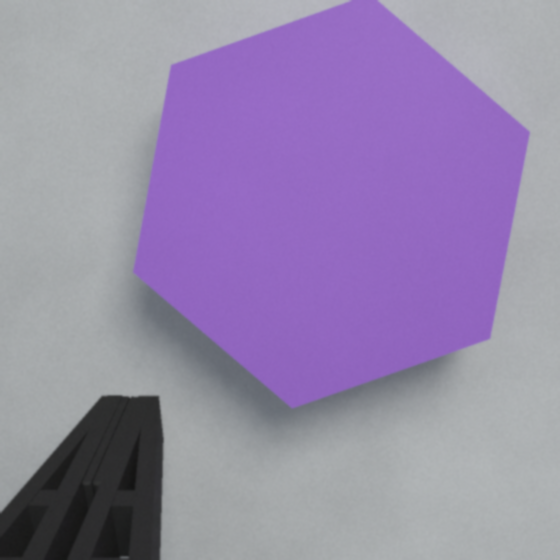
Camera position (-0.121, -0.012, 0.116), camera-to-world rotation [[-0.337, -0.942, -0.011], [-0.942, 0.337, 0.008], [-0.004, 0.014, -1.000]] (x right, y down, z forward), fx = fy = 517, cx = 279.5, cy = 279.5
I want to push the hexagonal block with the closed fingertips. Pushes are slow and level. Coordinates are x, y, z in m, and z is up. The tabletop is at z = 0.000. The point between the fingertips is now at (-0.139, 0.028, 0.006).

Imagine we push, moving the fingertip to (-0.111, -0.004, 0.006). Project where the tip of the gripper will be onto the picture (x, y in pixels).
(231, 243)

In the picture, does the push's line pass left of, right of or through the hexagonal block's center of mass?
Left of it

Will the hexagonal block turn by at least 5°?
Yes

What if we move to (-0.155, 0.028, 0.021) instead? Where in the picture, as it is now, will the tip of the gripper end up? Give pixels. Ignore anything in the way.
(138, 521)

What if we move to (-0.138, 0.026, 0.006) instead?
(143, 406)

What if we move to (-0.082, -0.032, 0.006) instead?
(311, 69)
